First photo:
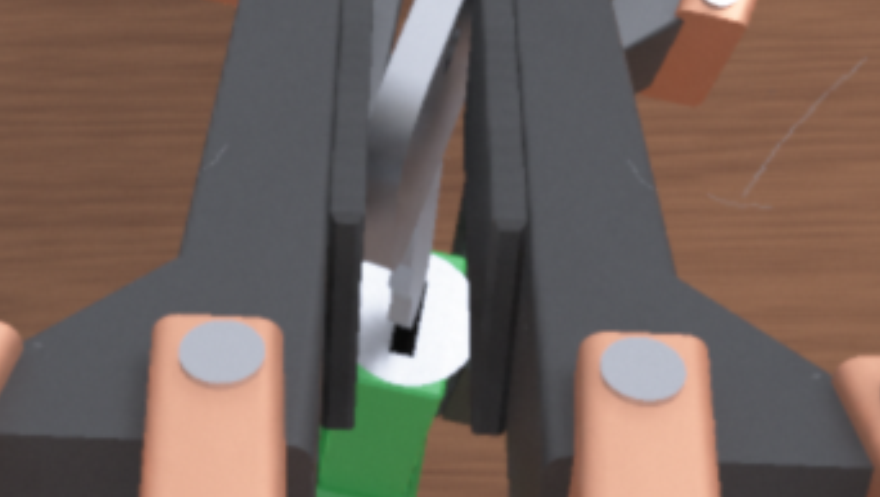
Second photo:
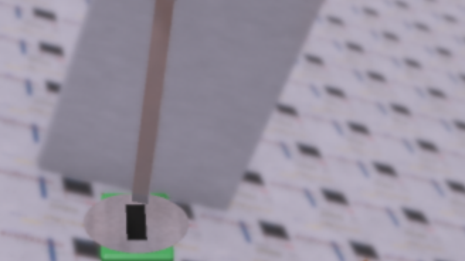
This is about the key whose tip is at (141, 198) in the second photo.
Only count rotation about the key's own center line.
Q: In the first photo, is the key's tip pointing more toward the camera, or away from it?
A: Away
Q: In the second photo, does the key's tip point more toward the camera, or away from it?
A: Away
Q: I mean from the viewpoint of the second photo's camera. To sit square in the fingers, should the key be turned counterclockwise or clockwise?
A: Counterclockwise
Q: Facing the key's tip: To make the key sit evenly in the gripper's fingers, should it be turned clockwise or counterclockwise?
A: Clockwise
